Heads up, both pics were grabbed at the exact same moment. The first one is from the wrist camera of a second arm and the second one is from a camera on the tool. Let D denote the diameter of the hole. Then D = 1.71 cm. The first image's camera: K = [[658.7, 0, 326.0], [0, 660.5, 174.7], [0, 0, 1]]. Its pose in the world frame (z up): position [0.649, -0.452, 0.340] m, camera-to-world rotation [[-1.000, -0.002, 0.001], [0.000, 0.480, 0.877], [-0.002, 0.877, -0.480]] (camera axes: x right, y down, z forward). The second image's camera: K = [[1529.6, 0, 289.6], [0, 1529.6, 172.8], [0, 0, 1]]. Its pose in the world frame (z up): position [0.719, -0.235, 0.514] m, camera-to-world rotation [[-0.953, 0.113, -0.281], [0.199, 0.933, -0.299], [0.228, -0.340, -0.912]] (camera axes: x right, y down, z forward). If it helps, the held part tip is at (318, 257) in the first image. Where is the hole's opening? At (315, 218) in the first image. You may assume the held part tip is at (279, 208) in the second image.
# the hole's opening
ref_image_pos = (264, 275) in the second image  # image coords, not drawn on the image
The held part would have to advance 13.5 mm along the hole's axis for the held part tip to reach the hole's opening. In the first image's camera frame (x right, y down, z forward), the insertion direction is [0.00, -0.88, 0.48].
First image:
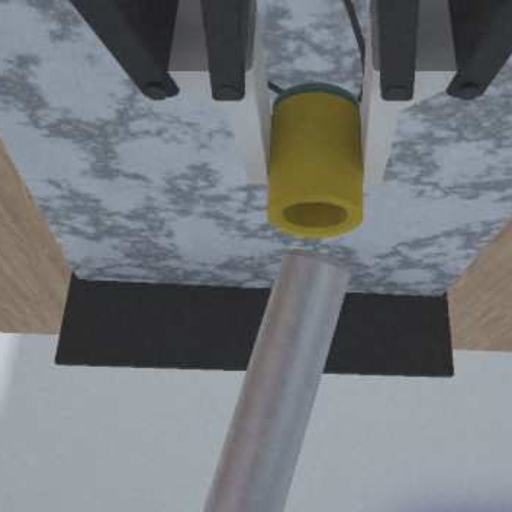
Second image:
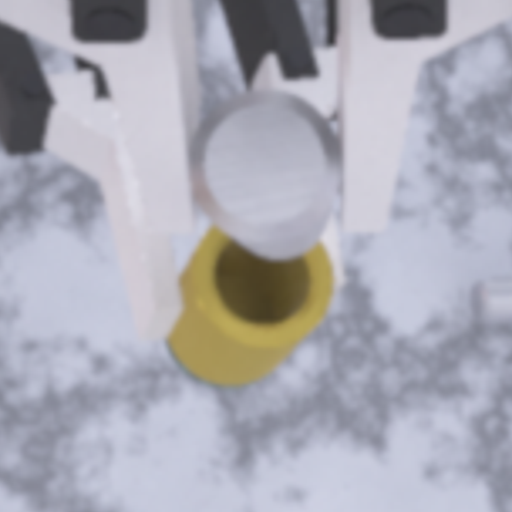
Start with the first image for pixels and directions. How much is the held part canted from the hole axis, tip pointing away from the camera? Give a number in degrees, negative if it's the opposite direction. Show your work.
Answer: If it were straight, the held part would be seen about 68° from end-on
It's seen about 82° from end-on
Its tail end leans 82 - 68 = 14° away from the camera, so its tip points toward the camera
Final answer: -14

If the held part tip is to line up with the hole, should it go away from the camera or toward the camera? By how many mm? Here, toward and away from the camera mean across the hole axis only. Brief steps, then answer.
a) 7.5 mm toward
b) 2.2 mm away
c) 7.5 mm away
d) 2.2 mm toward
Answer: The first image: tip at (318, 257), hole at (315, 218)
The second image: tip at (279, 208), hole at (264, 275)
Let g be the gap along the axis, d the offset away from the first image's camera, and s the offset to the right in the first image
s ≈ 0.9 mm
In the first image it looks 9.1 mm out along the axis: 0.91 g + 0.42 d = 9.1
In the second image it looks 10.2 mm out along the axis: 0.35 g - 0.65 d + 0.68 s = 10.2
Solving: g = 13.5 mm, d = -7.5 mm
Final answer: c

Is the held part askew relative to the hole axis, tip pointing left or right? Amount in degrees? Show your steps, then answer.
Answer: Tip at (318, 257)
50 mm back along its center line: (253, 475)
If it were straight, that would be at (317, 489)
The difference has a component of 66.3 px left
At about 4.75 px/mm, that's 66.3 / 4.75 = 14.0 mm
Its tail end leans asin(14.0 / 50) = 16° that way, so its tip points right
Final answer: right, 16°

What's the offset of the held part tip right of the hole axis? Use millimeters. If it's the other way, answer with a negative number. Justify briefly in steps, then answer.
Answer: Tip at (318, 257), hole at (315, 218)
Gap along the axis ≈ 13.5 mm
Pushed straight in, it lands at (319, 206)
Its miss has a component of 3.7 px right
Scale that way ≈ 3.95 px/mm
Offset = 3.7 / 3.95 = 0.9 mm
Final answer: 0.9
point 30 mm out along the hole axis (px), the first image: (314, 334)
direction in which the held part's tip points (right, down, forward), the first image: [0.28, -0.93, 0.25]
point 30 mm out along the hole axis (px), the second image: (306, 220)
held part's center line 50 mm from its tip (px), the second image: (272, 188)
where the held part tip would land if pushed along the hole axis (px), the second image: (261, 233)
